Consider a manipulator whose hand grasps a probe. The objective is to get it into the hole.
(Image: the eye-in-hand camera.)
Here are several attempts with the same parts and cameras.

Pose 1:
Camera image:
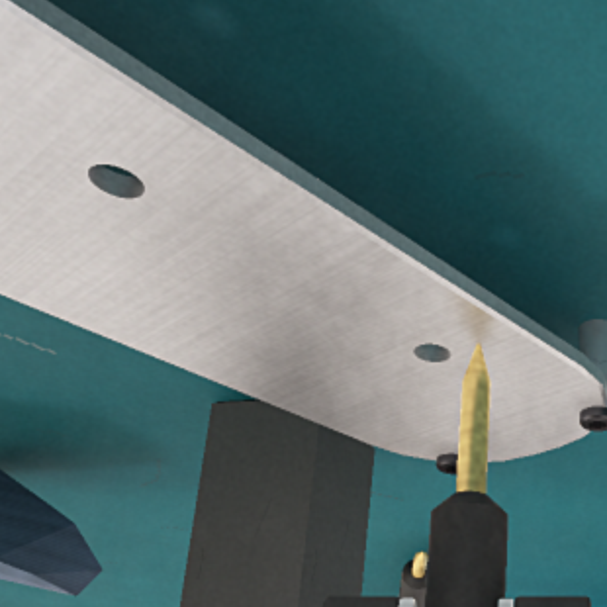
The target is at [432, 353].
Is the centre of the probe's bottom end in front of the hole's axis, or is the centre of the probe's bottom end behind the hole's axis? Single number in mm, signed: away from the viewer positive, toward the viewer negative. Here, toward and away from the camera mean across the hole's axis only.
-3

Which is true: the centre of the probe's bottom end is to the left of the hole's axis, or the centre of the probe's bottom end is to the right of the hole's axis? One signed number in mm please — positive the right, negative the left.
5

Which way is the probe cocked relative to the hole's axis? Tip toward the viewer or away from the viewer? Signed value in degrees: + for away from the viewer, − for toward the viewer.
0

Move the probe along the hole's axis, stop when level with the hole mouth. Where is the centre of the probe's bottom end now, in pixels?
[478, 343]

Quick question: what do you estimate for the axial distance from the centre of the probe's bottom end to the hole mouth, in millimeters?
0 mm

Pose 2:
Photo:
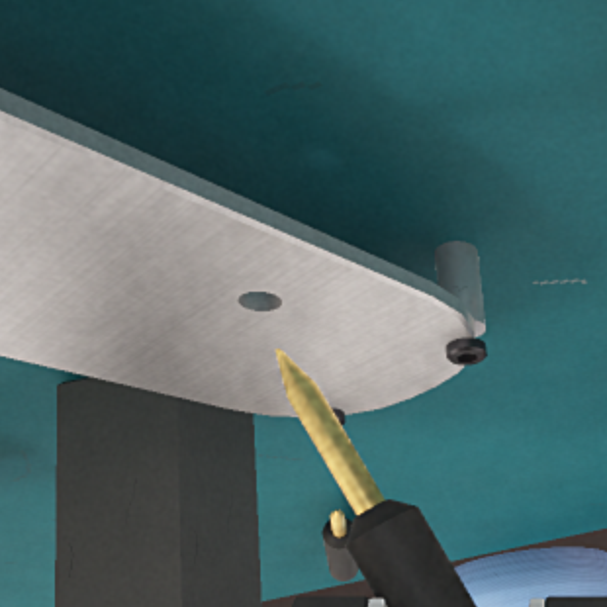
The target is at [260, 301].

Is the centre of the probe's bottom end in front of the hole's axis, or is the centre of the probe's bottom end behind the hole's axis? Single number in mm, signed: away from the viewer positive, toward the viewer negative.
-3

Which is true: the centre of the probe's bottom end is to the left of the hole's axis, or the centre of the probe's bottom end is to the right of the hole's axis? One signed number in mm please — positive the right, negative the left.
1

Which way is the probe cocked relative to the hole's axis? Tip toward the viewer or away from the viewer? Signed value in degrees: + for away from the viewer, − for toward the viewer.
-7

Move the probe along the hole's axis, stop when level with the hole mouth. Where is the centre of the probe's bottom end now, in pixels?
[274, 288]

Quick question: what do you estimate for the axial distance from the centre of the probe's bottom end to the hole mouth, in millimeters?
6 mm

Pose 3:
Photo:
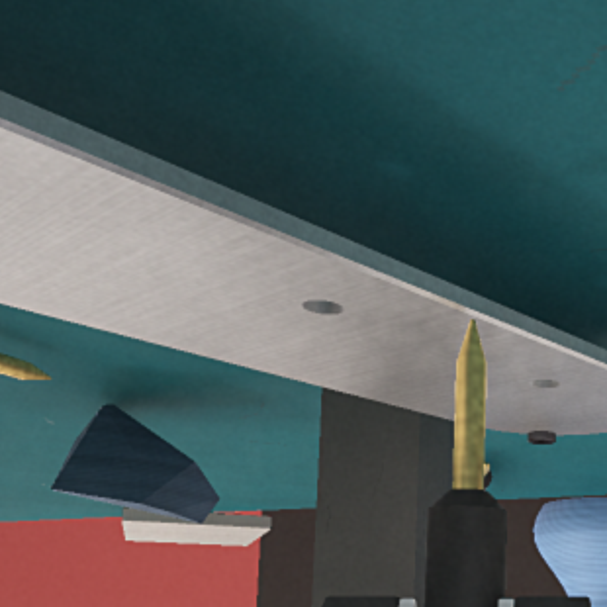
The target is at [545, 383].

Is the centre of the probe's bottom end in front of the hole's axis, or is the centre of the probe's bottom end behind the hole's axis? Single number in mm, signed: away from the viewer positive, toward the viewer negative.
-25

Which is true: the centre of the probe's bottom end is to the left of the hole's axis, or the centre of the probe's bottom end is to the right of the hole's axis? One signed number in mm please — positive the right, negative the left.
-8

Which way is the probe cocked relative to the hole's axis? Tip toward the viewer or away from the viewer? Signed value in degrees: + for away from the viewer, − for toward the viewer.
0

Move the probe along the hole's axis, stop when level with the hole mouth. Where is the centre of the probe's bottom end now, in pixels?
[473, 312]

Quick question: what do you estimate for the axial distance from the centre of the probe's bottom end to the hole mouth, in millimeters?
1 mm

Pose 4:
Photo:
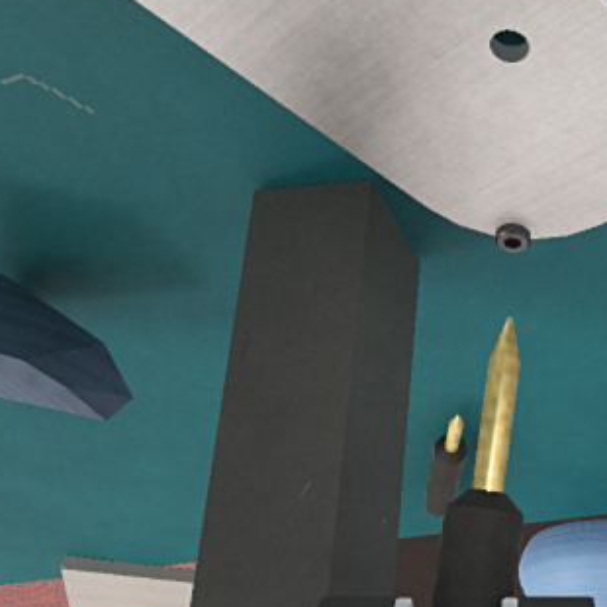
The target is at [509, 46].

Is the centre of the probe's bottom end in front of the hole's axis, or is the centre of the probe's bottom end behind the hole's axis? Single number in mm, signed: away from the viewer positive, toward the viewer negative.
6

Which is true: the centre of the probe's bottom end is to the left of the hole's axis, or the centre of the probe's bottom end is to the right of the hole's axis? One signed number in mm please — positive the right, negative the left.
1

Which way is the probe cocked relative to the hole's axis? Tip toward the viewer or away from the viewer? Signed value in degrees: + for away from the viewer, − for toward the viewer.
-15

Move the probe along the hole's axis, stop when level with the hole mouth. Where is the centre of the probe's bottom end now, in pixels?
[519, 95]

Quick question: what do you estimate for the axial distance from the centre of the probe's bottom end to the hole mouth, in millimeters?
27 mm
